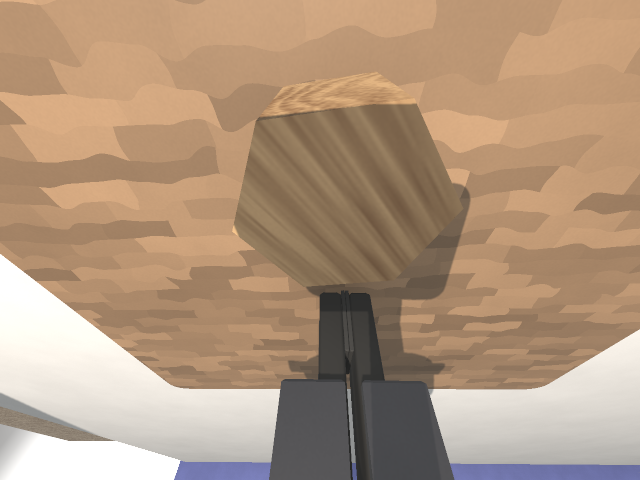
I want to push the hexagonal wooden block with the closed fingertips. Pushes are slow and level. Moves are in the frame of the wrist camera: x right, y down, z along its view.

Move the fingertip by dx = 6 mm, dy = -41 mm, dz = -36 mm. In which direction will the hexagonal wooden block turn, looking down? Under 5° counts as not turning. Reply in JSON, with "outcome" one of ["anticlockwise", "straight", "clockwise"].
{"outcome": "anticlockwise"}

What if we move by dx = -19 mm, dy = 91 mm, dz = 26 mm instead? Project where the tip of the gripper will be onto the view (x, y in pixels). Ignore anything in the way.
(305, 451)

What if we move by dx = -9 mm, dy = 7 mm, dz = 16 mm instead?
(323, 309)
